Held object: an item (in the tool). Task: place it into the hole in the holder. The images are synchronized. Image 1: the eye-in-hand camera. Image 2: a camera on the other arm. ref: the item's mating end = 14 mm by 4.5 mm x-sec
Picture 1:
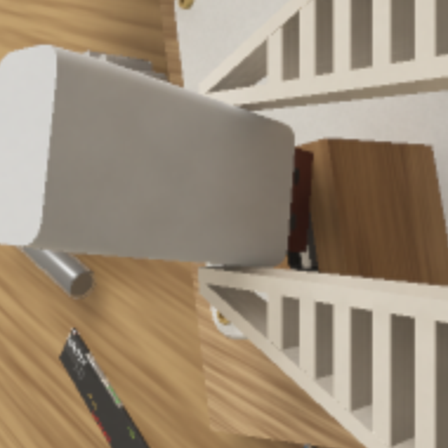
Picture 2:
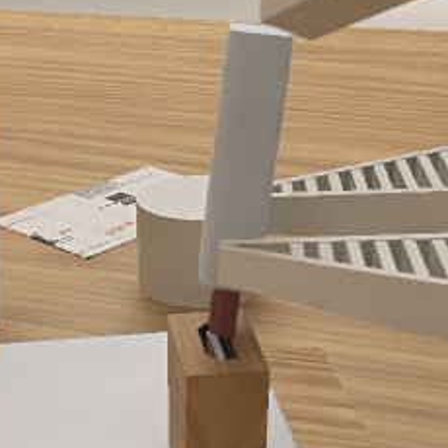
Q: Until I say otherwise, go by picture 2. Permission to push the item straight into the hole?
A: Not yet. Tilt the item's rear end 6° to the left and 7° nearer to the camera, pivoting on its tip. Roll it 10° anticlockwise, as seen from its rear end. Shift the item 0.0007 m to the left and 0.0039 m nearer to the camera. Then slide it straight in.
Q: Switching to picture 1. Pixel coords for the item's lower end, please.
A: [296, 202]
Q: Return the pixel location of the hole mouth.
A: [297, 229]
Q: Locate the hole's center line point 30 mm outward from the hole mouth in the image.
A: [135, 238]
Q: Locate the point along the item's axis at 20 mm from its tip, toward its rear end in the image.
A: [209, 184]
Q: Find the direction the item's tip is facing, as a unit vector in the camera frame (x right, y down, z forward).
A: [0.71, 0.12, 0.69]
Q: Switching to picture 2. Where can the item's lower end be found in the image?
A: [220, 324]
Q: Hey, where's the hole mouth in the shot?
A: [216, 340]
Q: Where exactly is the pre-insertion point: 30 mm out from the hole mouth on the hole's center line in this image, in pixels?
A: [218, 171]
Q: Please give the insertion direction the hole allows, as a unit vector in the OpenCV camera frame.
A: [0.03, 0.83, 0.55]
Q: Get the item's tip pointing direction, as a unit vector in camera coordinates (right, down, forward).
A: [-0.09, 0.89, 0.45]
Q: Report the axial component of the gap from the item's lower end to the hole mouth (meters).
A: 0.0012
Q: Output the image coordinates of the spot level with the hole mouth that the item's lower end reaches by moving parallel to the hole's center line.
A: [220, 331]
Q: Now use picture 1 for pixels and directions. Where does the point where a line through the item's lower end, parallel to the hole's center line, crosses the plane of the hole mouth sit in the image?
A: [302, 202]
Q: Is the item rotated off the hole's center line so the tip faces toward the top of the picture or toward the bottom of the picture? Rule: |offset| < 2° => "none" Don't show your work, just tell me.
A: down
